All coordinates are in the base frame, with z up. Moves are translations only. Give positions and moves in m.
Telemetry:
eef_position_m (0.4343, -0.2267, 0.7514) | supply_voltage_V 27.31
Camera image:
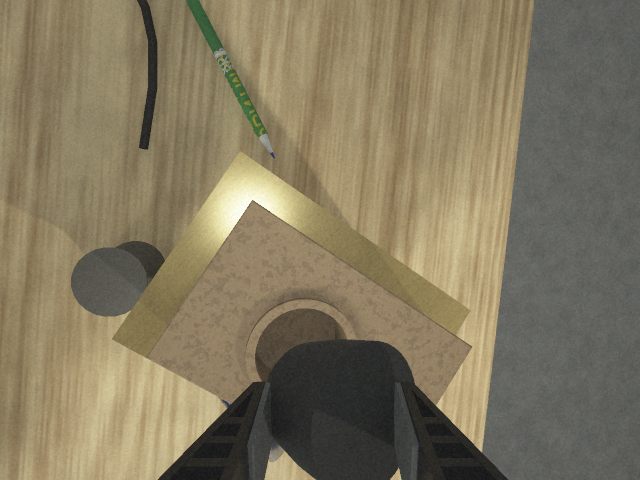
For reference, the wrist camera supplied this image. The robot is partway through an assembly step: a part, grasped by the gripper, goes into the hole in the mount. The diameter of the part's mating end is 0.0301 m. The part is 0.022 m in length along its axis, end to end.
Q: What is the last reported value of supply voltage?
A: 27.31 V
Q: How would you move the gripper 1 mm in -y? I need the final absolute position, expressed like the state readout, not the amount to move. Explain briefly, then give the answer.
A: Now at (0.4343, -0.2267, 0.7514)
Move by (0.0000, -0.0010, 0.0000)
x: 0.4343 + 0.0000 = 0.4343
y: -0.2267 - 0.0010 = -0.2277
z: 0.7514 + 0.0000 = 0.7514
Final answer: (0.4343, -0.2277, 0.7514)
